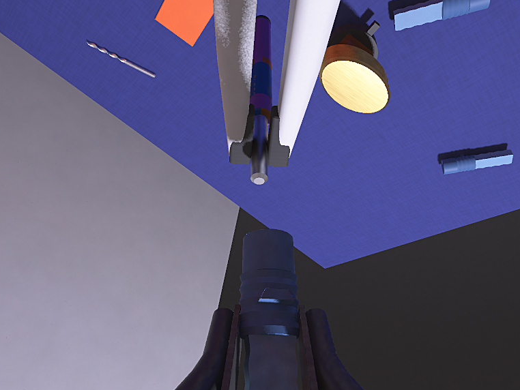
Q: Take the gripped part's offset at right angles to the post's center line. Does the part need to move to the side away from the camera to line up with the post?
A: Yes
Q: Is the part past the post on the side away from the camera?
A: No
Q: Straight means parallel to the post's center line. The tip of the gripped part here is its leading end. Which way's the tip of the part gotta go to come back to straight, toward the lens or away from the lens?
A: Away
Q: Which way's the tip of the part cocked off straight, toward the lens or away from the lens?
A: Toward
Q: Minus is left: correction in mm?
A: -3.0 mm
